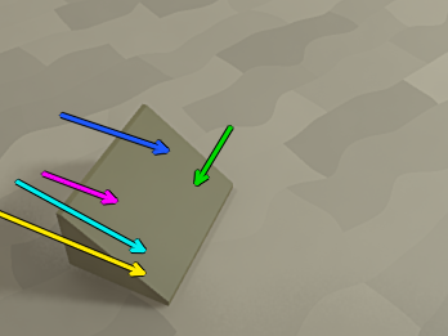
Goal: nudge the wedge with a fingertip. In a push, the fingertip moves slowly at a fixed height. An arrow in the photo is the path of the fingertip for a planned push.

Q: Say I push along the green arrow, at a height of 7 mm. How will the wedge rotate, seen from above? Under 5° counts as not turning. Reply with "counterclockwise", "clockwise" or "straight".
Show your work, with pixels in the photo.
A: The push goes from (230, 127) to (196, 183).
In the photo, it goes mostly down.
The center of mass is at (142, 202). Projected to the push's height, it's at (142, 207).
The push's line passes right of the center of mass.
Pushing down, right of the center of mass, turns it clockwise.
Answer: clockwise
